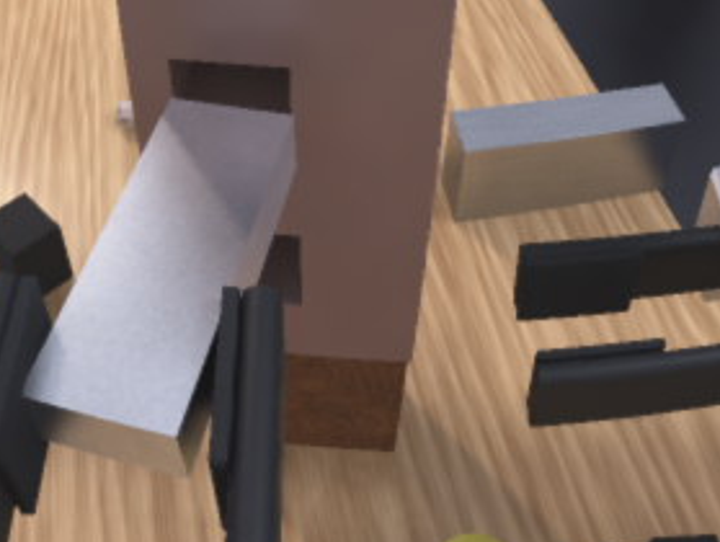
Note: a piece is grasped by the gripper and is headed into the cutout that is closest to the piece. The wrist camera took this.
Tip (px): x=234, y=133
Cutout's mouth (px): x=230, y=90
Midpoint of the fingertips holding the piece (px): x=138, y=326
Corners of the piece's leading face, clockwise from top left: x=171, y=97, x=293, y=115, x=296, y=166, x=179, y=149
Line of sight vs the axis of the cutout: 42°
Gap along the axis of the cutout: 10 mm
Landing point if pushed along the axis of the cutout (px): x=243, y=93
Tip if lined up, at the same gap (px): x=219, y=130

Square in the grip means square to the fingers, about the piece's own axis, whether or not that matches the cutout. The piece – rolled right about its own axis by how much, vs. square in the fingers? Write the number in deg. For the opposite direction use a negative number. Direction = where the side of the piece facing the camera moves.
-2

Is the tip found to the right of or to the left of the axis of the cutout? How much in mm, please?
Right, 2 mm

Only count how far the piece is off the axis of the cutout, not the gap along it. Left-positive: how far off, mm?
-2 mm

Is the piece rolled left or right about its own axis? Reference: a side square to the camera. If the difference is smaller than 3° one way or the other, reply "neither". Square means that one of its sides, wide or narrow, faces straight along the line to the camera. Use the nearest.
Left
